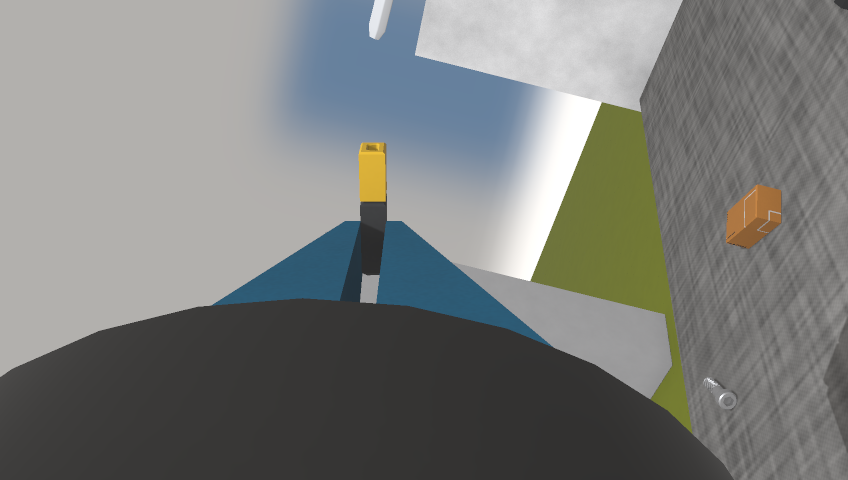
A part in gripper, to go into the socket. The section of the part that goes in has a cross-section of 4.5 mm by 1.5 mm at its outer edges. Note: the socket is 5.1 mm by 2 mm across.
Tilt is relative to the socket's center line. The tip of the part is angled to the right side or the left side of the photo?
It is angled to the left side.
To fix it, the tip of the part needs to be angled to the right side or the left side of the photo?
It needs to be angled to the right side.
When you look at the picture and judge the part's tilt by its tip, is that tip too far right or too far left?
The tip is too far left.
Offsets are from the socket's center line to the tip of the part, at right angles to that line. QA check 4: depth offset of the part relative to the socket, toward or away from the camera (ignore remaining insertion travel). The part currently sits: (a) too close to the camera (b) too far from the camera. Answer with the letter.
a
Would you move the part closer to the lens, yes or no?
No
